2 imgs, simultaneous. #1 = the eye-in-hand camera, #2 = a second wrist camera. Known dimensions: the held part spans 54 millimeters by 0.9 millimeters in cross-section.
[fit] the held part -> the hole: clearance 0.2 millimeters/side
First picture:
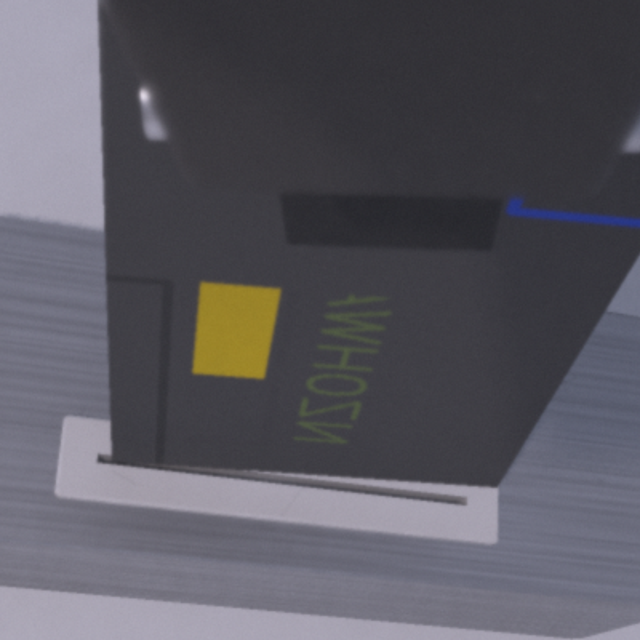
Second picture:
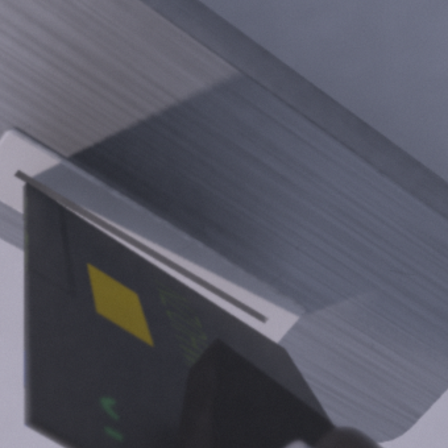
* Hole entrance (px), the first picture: (288, 480)
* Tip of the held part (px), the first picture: (307, 472)
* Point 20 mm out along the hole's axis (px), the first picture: (325, 444)
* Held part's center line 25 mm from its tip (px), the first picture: (332, 386)
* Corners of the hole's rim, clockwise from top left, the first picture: (104, 454), (461, 496), (461, 505), (103, 463)
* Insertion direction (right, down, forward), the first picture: [-0.26, 0.31, 0.92]
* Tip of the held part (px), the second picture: (159, 270)
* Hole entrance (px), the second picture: (149, 251)
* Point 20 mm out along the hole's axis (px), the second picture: (164, 315)
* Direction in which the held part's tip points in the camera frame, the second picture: [-0.18, -0.21, 0.96]
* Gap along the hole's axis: 0.5 cm
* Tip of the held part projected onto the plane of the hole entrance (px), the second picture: (155, 254)
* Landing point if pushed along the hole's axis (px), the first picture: (298, 481)
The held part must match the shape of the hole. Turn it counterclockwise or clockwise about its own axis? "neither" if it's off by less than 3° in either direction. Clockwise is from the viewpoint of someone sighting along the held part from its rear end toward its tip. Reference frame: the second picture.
neither
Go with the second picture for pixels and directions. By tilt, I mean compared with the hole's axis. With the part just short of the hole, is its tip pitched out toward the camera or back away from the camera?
Back away from the camera
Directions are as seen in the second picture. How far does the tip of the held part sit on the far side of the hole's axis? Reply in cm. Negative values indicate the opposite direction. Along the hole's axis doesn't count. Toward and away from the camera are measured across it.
0.1
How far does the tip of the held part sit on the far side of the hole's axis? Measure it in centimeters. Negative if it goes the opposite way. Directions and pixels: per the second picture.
0.1
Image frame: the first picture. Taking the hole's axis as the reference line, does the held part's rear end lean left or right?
Left
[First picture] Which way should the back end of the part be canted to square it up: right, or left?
It should be canted right.
